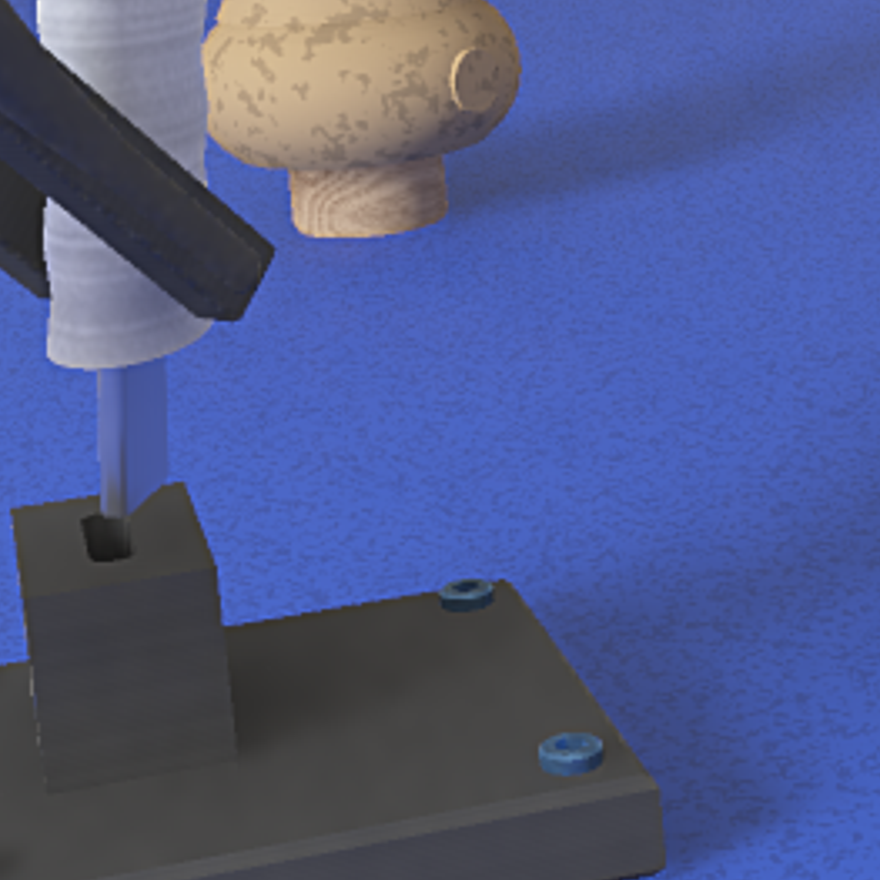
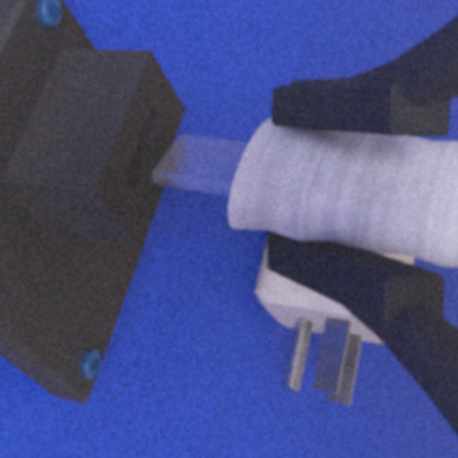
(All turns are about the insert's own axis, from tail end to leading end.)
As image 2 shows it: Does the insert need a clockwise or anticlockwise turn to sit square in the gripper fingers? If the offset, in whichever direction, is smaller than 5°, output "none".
Clockwise
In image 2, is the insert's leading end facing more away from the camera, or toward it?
Away
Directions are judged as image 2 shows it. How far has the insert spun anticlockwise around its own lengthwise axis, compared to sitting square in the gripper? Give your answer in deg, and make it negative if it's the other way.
31
